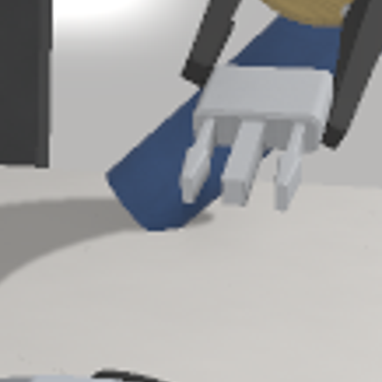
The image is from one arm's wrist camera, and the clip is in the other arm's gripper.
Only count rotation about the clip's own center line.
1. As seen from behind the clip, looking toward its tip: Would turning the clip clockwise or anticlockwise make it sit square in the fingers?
anticlockwise

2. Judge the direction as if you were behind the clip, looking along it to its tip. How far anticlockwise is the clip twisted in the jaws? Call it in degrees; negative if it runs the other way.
-25

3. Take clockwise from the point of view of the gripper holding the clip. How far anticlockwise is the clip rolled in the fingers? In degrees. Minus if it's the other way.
-25

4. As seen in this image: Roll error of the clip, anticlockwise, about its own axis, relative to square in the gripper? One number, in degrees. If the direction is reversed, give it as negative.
25
